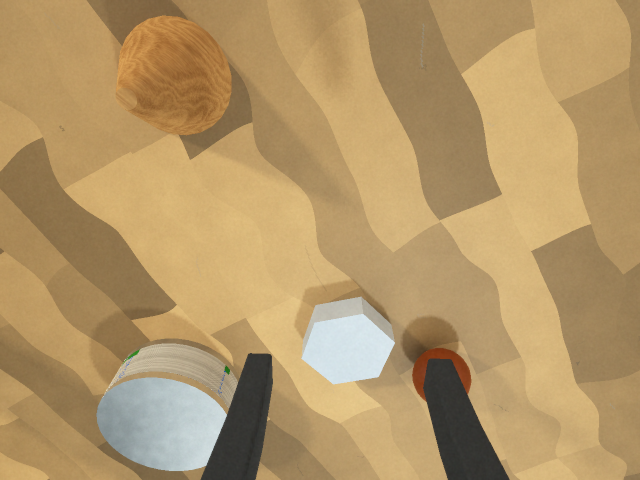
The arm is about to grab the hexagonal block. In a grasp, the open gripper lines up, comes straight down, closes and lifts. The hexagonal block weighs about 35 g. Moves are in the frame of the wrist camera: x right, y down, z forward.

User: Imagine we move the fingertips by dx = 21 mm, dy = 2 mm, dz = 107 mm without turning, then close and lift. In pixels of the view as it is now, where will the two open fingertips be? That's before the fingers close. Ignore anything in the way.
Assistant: (326, 319) and (416, 322)

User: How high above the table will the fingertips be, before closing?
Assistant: 13 mm

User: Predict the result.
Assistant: A finger hits the hexagonal block on the way in.
